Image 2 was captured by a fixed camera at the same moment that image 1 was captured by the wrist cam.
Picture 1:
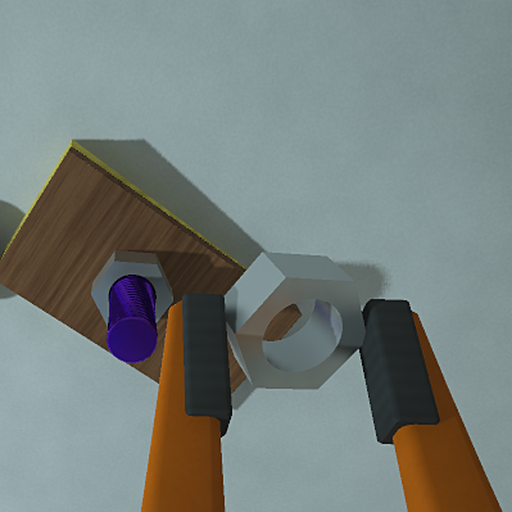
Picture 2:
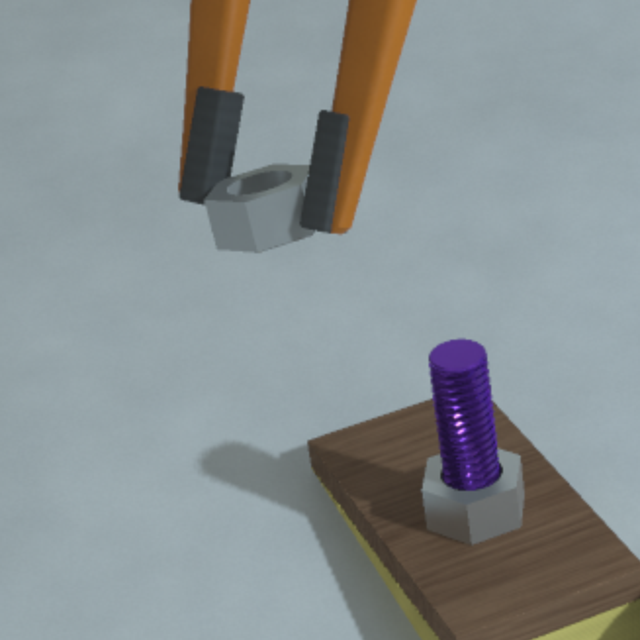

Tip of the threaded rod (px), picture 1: [132, 341]
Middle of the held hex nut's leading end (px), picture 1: [278, 307]
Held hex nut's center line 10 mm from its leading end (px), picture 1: [302, 336]
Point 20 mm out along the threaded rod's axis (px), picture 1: [131, 381]
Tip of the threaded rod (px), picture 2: [457, 353]
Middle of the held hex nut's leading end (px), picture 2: [272, 232]
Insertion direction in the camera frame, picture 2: [0.11, 0.88, 0.46]
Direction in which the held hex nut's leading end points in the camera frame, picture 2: [0.22, 0.93, 0.29]
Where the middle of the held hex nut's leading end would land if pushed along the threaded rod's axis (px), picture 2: [296, 383]
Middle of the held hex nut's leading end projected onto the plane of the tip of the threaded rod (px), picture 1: [247, 249]
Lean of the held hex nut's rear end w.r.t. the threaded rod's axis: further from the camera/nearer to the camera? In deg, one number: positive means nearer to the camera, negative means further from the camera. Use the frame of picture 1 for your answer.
-8
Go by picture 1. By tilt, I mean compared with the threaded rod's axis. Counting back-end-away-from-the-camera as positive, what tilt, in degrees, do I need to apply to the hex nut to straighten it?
-8 degrees
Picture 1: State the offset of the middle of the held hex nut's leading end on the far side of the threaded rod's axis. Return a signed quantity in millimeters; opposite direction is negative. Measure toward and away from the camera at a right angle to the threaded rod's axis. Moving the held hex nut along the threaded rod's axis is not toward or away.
-14.9
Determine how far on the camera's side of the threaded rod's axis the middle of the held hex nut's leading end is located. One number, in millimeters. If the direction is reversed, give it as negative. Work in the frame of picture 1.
+14.9
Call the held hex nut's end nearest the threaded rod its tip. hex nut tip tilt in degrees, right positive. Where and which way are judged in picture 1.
-9
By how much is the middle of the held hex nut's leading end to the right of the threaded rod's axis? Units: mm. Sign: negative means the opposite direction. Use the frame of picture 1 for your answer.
+28.7
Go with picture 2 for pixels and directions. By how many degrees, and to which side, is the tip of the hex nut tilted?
5° to the right
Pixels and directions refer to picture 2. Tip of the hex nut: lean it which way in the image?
Left
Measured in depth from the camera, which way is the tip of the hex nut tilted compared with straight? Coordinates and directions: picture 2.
Toward the camera
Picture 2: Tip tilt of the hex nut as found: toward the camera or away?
As found, the tip is tilted 11° toward the camera.
